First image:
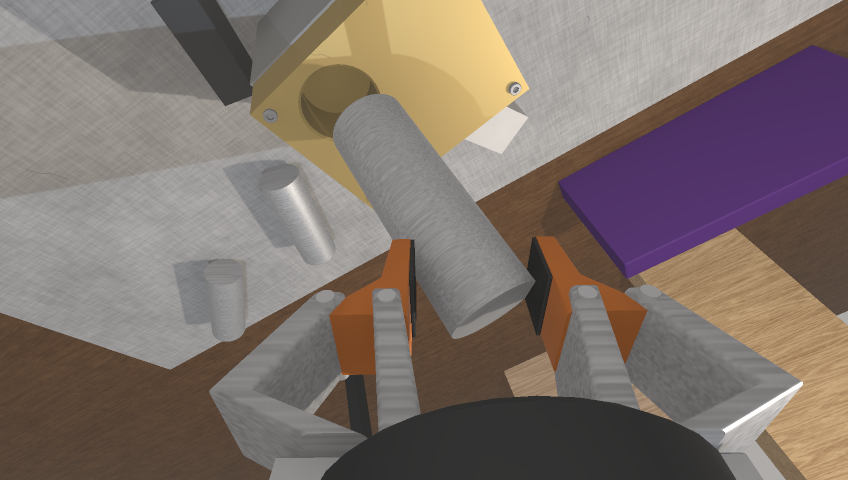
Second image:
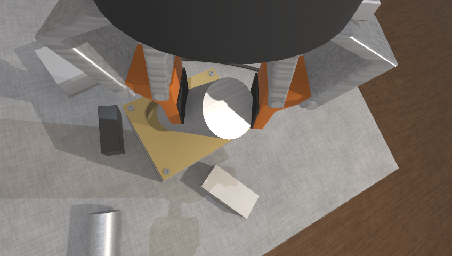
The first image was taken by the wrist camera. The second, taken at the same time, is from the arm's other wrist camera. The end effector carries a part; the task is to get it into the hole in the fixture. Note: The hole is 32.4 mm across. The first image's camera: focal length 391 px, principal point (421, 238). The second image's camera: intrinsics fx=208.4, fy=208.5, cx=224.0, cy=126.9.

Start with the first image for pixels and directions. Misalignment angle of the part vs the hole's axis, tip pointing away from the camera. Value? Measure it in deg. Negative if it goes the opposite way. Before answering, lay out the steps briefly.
Tip at (369, 127)
50 mm back along its center line: (431, 218)
If it were straight, that would be at (393, 206)
The difference has a component of 28.6 px farther from the camera
At about 2.19 px/mm, that's 28.6 / 2.19 = 13.1 mm
Its tail end leans asin(13.1 / 50) = 15° that way, so its tip points closer to the camera
Answer: -15
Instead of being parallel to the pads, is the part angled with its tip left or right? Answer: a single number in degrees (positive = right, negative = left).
-29
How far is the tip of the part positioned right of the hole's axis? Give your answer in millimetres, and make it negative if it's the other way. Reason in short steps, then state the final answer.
Tip at (369, 127), hole at (341, 106)
Gap along the axis ≈ 14.7 mm
Pushed straight in, it lands at (363, 110)
Its miss has a component of 21.0 px right
Scale that way ≈ 2.36 px/mm
Offset = 21.0 / 2.36 = 8.9 mm
Answer: 8.9
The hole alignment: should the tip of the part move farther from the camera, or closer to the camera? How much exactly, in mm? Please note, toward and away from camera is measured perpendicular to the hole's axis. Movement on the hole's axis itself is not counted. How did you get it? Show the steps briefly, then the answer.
The first image: tip at (369, 127), hole at (341, 106)
The second image: tip at (175, 113), hole at (164, 113)
Let g be the gap along the axis, d the offset away from the first image's camera, and s the offset to the right in the first image
s ≈ 8.9 mm
In the first image it looks 9.8 mm out along the axis: 0.45 g + 0.89 d - 0.05 s = 9.8
In the second image it looks 0.9 mm out along the axis: 0.31 g - 0.95 d + 0.03 s = 0.9
Solving: g = 14.6 mm, d = 4.1 mm
Answer: 4.1 mm closer
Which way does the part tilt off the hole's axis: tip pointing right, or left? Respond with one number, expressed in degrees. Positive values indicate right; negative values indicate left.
-14
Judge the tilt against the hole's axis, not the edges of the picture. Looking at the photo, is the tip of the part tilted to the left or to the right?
To the left.
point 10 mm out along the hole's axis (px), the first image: (343, 117)
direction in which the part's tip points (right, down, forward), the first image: [-0.49, -0.76, 0.42]
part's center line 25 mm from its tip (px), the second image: (185, 112)
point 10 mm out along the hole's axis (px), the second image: (164, 109)
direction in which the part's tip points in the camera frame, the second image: [-0.52, -0.03, 0.86]
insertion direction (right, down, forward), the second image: [-0.29, 0.25, 0.93]
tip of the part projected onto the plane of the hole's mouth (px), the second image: (174, 118)
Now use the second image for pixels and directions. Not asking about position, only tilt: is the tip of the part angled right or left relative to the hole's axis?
left
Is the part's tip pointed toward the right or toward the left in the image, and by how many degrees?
Toward the left, 16°
